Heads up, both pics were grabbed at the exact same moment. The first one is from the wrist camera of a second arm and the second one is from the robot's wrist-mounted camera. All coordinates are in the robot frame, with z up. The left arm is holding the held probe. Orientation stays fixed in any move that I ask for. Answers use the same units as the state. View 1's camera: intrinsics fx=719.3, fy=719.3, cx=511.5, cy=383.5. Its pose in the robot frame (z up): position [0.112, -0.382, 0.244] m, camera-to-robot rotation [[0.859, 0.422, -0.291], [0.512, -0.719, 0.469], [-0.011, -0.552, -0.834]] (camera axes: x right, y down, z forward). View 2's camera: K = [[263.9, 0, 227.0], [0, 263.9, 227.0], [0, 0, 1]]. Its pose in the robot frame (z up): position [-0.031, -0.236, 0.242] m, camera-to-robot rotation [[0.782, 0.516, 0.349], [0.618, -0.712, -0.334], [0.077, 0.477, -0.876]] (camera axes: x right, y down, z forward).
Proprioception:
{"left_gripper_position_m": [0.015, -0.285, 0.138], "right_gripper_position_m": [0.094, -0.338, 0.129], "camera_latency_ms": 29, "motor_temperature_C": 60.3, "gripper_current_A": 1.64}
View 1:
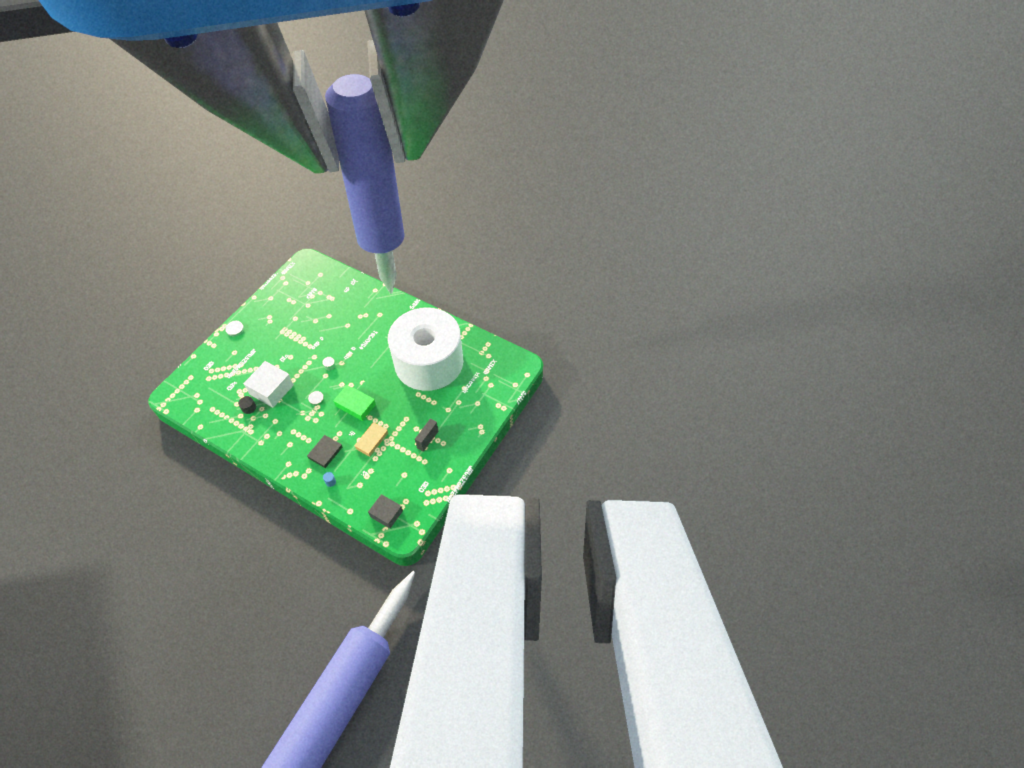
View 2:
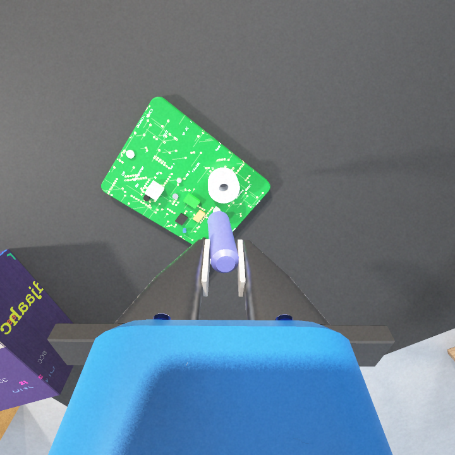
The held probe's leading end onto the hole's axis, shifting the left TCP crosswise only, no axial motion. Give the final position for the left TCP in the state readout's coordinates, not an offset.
[0.018, -0.279, 0.138]
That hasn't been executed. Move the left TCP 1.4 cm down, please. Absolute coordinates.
[0.015, -0.285, 0.124]
